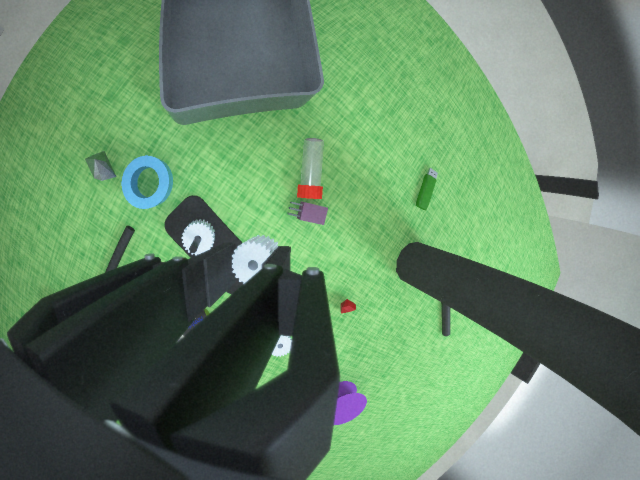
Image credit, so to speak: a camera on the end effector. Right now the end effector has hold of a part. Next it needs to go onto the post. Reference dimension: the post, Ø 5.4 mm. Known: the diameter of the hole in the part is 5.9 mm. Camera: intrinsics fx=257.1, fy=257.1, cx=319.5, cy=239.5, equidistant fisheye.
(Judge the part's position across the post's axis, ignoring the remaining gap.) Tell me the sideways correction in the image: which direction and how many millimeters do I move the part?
Left, 44.6 mm

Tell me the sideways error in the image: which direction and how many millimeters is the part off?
Right, 44.6 mm

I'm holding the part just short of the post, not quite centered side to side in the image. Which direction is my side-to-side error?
Rightward.

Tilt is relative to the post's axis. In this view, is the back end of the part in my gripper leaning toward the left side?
Yes

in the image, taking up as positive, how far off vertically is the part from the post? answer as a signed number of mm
-4.1 mm

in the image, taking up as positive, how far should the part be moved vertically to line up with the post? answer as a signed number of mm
+4.1 mm

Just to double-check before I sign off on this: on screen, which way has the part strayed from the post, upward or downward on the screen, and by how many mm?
Downward, 4.1 mm
